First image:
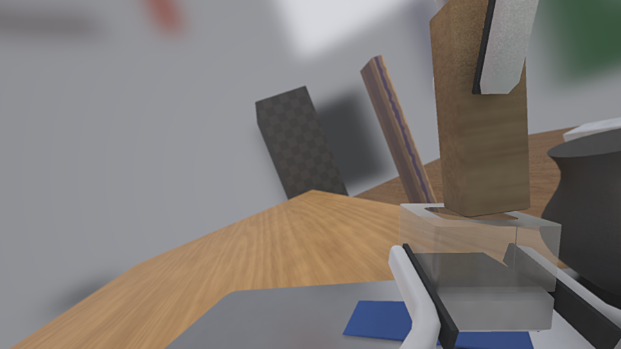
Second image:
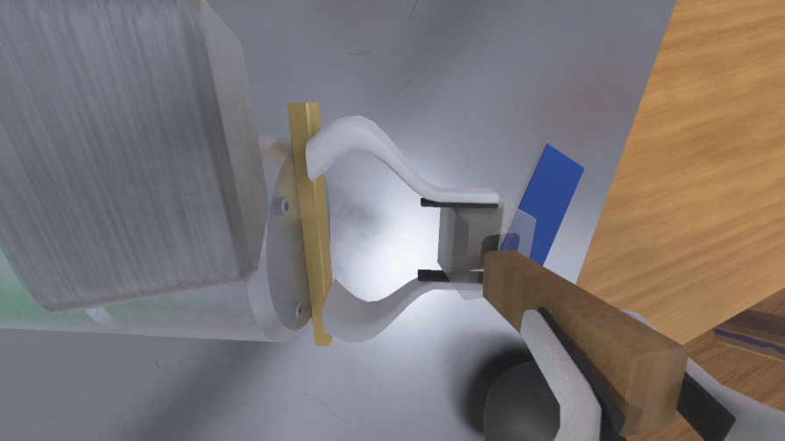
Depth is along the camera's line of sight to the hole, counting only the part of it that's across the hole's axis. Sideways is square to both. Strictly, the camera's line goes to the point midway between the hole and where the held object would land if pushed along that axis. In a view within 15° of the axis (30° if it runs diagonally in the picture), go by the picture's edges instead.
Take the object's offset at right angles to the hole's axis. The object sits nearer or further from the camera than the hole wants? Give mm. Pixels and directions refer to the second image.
Further, 2.6 mm.

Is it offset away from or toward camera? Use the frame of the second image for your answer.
Away

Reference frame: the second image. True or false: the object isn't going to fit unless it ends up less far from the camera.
True

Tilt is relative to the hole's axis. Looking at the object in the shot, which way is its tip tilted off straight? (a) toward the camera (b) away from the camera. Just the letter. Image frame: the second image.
b

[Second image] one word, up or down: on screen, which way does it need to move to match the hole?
up

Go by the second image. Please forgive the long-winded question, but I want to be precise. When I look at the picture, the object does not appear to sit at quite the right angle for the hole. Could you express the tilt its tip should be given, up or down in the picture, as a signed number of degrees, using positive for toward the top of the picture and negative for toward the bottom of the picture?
+4.6°
